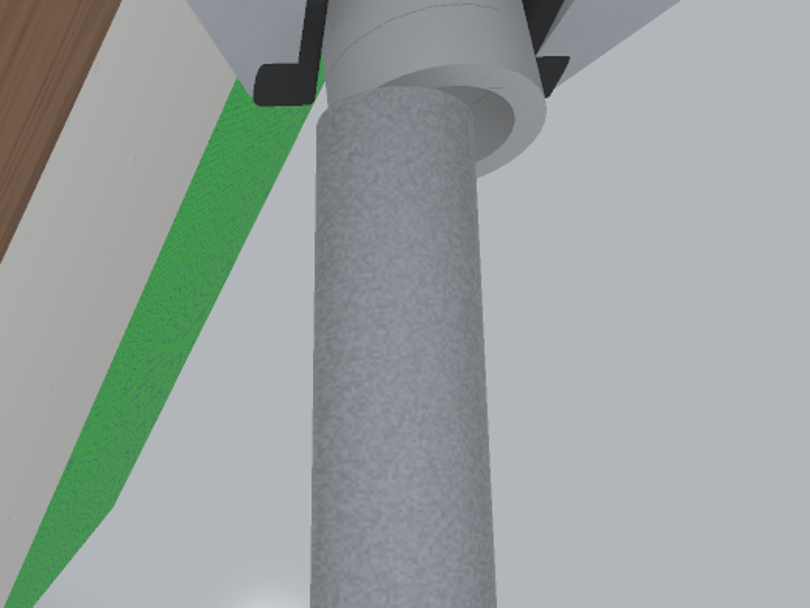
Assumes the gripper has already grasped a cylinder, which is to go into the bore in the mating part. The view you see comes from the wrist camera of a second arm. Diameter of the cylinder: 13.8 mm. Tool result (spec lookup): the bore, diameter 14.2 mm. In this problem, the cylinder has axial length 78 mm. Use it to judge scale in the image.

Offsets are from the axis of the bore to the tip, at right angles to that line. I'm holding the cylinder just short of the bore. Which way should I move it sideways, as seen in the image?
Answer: Right.

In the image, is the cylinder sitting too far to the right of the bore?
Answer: No

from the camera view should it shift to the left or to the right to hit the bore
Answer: to the right

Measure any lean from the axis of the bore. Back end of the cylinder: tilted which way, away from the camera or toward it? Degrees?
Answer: Away from the camera, 6.1°

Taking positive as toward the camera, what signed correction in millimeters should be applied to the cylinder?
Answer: -4.6 mm

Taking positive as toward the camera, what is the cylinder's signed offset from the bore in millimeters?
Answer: +4.6 mm

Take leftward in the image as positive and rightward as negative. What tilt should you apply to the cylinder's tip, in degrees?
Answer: 6.4°
